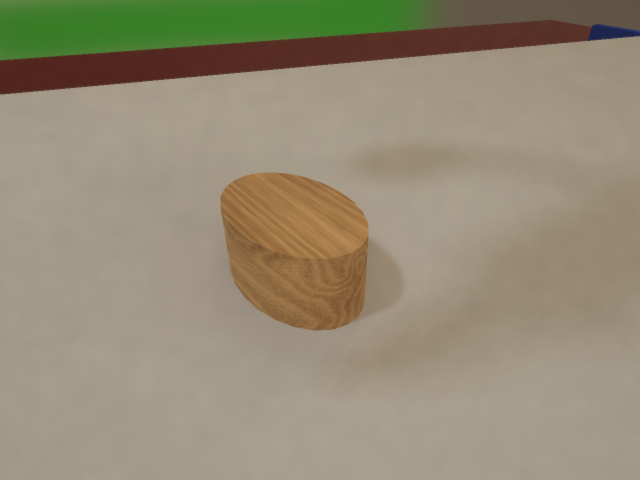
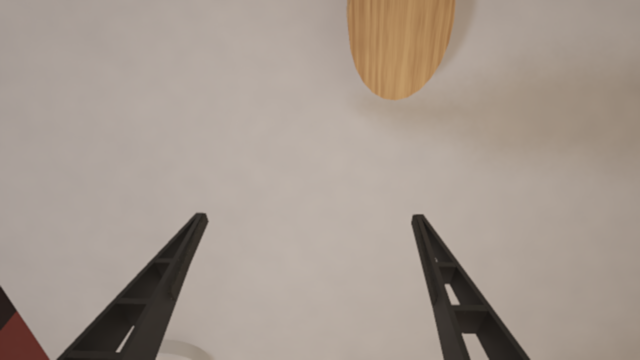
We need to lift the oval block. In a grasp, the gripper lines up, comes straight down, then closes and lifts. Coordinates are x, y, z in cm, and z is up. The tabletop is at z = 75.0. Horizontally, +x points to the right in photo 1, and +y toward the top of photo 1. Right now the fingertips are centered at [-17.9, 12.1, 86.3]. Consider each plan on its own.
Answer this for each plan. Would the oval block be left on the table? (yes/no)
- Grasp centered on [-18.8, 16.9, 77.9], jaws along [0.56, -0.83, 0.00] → yes
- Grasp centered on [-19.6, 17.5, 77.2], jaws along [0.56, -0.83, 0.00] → yes
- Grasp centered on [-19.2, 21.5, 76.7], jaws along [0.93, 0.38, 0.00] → yes
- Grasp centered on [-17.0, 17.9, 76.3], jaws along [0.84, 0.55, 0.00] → no
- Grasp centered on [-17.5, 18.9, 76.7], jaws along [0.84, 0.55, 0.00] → no
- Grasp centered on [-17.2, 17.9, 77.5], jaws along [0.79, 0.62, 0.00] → no
